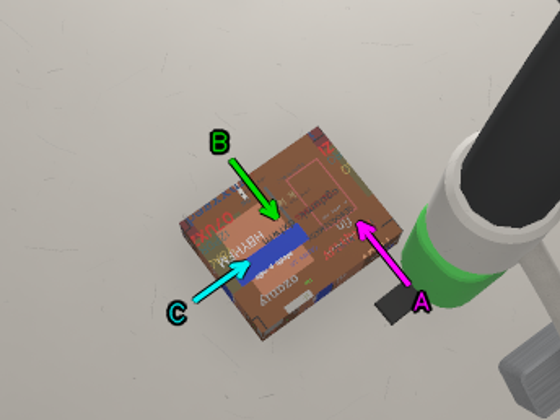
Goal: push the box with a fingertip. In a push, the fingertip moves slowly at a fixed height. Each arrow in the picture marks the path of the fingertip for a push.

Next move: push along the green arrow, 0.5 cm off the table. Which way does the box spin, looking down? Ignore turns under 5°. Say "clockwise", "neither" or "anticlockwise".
neither
